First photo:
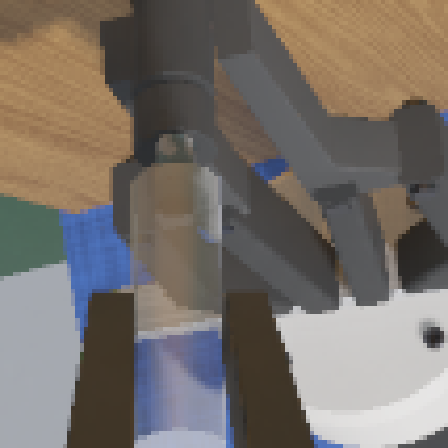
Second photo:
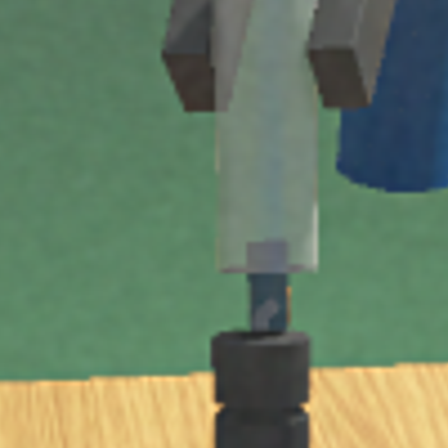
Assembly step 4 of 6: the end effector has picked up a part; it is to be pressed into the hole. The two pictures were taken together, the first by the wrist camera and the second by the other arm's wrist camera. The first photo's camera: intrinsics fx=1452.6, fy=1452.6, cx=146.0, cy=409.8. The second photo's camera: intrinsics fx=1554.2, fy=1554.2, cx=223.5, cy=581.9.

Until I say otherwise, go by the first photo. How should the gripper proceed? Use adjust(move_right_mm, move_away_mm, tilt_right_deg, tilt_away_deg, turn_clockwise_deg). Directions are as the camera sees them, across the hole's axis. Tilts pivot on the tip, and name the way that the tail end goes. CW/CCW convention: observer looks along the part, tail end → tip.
adjust(-0.1, 3.4, 1, 0, 0)
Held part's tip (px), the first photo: (175, 143)
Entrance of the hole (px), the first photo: (175, 154)
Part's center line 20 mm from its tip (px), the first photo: (177, 279)
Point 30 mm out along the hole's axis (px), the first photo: (180, 360)
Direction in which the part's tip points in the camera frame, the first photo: [0.00, -0.92, 0.38]
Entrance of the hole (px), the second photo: (260, 334)
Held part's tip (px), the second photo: (269, 327)
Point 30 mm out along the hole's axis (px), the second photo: (259, 53)
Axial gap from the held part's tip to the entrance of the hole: 0 mm
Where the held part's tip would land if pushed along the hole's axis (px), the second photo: (269, 330)
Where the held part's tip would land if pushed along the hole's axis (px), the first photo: (175, 140)
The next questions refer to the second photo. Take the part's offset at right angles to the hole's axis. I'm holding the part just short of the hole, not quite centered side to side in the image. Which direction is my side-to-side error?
Rightward.
